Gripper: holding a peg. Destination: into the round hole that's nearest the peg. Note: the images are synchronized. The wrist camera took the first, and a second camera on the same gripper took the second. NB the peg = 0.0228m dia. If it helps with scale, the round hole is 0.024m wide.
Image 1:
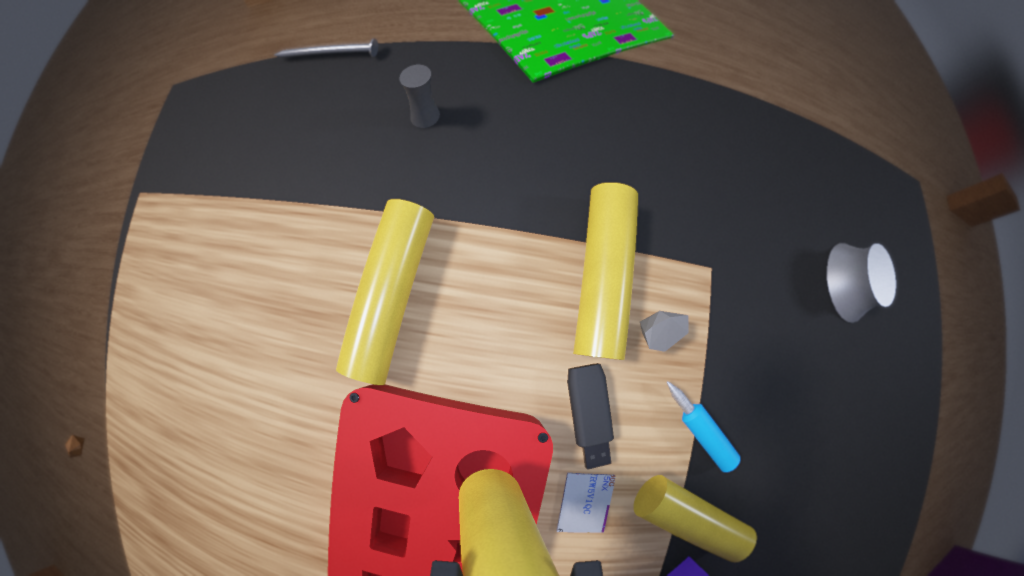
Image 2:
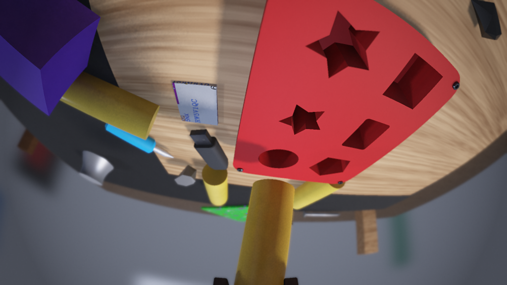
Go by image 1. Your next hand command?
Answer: Swing the peg's tail end 5° left and 3° closer to the camera, pivoting on its tip. Move the peg 2.5 mm left and 1.2 mm closer to the camera. Then slide it straight in.
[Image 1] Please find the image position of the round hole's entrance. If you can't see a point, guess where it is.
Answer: (483, 477)
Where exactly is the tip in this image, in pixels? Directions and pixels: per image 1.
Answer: (490, 496)
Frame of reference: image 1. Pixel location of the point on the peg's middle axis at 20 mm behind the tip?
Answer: (496, 523)
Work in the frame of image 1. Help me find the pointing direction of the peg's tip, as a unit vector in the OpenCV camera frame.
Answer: [-0.16, 0.09, 0.98]
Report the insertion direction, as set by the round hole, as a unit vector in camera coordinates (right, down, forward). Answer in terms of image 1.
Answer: [-0.08, 0.14, 0.99]
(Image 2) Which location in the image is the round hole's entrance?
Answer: (278, 159)
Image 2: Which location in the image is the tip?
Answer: (273, 188)
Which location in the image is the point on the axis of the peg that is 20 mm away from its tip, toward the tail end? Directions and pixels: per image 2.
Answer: (268, 224)
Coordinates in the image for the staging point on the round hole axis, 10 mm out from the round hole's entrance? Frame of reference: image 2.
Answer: (278, 175)
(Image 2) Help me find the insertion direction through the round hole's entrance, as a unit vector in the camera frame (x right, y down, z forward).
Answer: [0.08, -0.84, 0.53]
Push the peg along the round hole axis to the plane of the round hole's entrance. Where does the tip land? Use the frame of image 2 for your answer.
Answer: (274, 158)
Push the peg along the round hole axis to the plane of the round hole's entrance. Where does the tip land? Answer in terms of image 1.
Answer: (489, 479)
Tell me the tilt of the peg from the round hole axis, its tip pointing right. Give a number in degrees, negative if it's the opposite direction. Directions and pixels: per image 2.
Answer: 5
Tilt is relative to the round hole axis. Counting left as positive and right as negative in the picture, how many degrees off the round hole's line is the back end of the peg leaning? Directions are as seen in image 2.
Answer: 5°
